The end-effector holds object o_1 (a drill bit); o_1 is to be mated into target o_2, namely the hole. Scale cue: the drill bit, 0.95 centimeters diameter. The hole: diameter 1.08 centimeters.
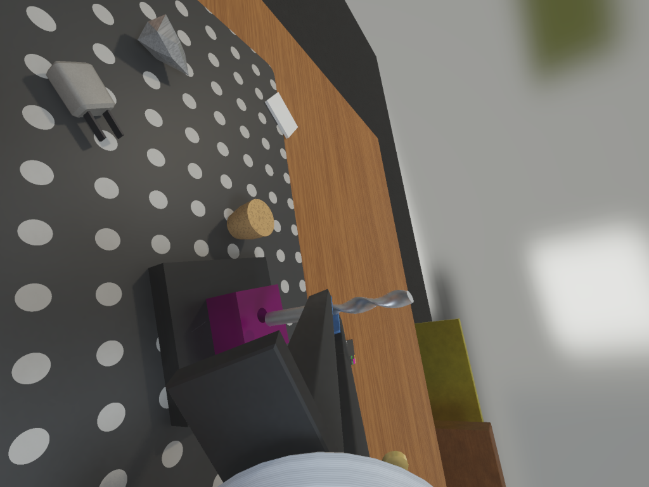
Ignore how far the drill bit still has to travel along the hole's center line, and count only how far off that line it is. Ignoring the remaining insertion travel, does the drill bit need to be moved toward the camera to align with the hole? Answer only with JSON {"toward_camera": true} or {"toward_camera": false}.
{"toward_camera": false}
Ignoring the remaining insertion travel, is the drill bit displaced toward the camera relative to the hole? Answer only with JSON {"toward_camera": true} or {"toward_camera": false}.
{"toward_camera": true}
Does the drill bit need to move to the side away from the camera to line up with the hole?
Yes
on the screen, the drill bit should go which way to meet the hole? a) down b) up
b
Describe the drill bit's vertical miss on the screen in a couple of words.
Too far down
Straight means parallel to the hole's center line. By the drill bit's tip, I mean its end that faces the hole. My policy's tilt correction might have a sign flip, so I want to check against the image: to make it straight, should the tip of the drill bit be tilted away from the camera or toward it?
The tip should be tilted toward the camera.
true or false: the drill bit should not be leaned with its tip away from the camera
true
